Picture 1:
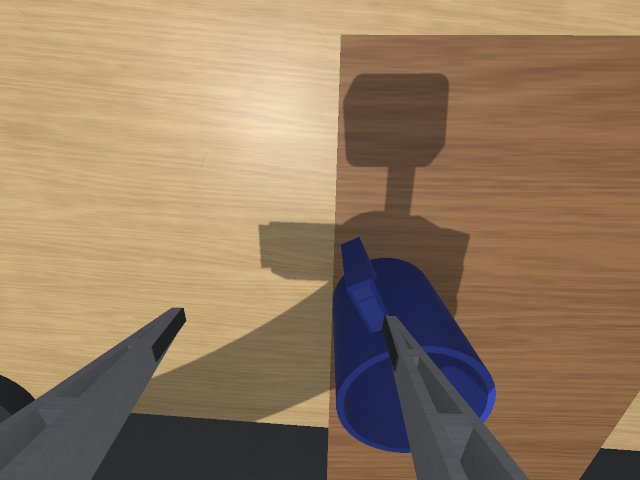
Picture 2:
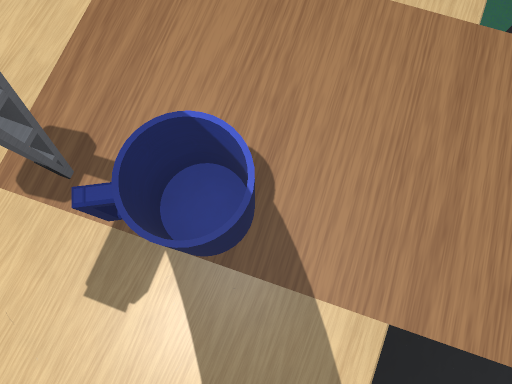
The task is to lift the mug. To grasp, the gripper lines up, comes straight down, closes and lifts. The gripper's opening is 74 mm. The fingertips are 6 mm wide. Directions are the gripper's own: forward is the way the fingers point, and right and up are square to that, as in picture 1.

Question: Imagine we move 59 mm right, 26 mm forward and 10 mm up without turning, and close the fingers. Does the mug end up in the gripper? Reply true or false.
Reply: false
